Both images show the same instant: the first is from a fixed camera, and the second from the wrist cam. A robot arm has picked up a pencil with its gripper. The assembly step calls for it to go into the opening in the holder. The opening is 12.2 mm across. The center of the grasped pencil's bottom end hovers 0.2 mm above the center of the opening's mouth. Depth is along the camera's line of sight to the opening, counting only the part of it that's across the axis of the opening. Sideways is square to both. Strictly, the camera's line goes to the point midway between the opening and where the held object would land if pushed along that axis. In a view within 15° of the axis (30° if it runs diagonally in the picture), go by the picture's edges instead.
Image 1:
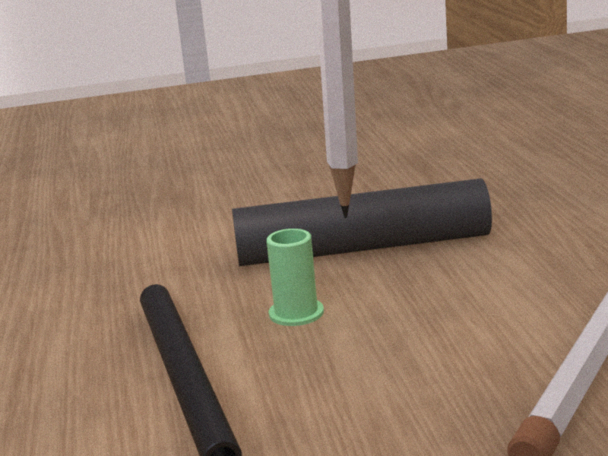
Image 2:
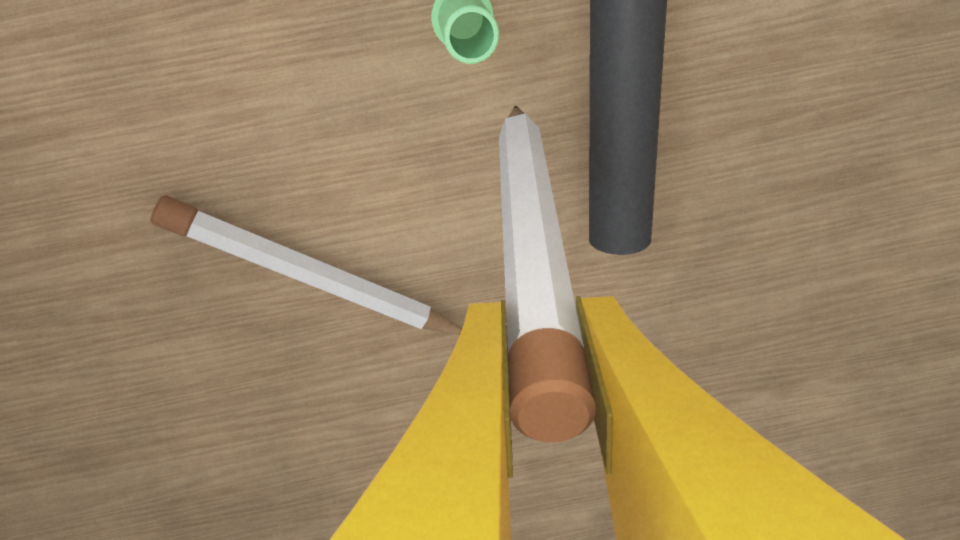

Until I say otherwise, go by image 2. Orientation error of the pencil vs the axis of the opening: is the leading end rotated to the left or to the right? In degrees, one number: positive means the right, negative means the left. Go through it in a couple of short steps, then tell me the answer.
Leading end at (515, 107)
50 mm back along its center line: (524, 178)
If it were straight, that would be at (552, 174)
The difference has a component of 26.2 px to the left
At about 4.55 px/mm, that's 26.2 / 4.55 = 5.8 mm
Its tail end leans asin(5.8 / 50) = 7° that way, so its leading end points to the right
Answer: 7
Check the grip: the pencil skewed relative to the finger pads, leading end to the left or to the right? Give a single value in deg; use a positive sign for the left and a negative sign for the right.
0
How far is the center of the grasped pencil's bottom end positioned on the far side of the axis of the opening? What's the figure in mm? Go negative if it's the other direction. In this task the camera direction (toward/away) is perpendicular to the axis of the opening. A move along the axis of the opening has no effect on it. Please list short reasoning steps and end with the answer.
Image 2: leading end at (515, 107), opening at (471, 35)
Image 1: leading end at (345, 217), opening at (288, 236)
Let g be the gap along the axis, d the offset away from image 2's camera, and s the offset to the right in image 2
s ≈ 1.5 mm
In image 2 it looks 23.2 mm out along the axis: 0.21 g + 0.98 d - 0.02 s = 23.2
In image 1 it looks 4.8 mm out along the axis: 0.93 g + 0.17 d + 0.34 s = 4.8
Solving: g = 0.3 mm, d = 23.6 mm
Answer: 23.6
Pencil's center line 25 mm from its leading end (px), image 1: (341, 152)
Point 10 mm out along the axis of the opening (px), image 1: (285, 209)
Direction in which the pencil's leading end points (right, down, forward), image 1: [0.07, 0.87, 0.48]
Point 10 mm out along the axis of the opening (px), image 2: (475, 43)
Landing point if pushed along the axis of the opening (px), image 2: (515, 107)
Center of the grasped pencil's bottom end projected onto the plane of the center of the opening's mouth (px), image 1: (345, 217)
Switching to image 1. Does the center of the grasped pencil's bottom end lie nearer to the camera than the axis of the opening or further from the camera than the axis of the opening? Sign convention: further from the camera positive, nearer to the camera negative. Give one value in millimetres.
12.8
